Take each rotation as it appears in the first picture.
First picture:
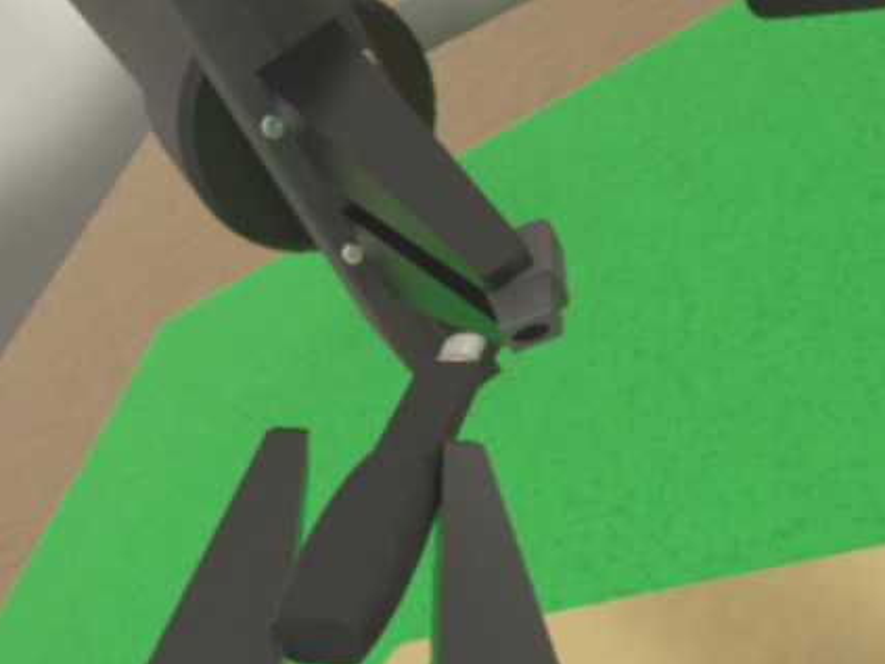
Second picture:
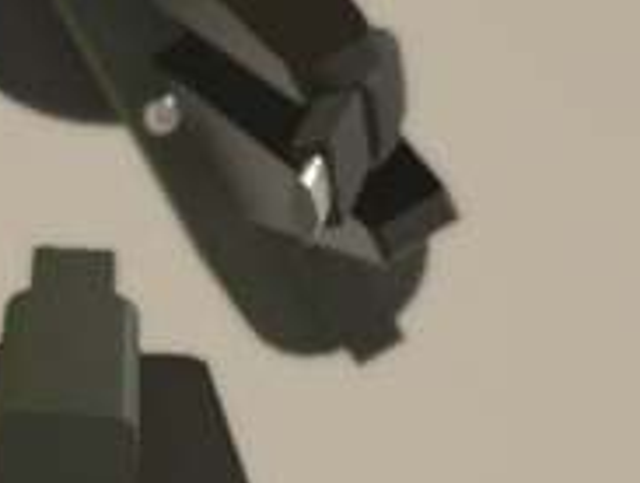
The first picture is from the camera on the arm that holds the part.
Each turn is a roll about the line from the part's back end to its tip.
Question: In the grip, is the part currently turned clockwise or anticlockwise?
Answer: Anticlockwise

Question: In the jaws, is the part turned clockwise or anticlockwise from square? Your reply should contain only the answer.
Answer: Anticlockwise

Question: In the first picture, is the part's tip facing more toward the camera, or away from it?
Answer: Away
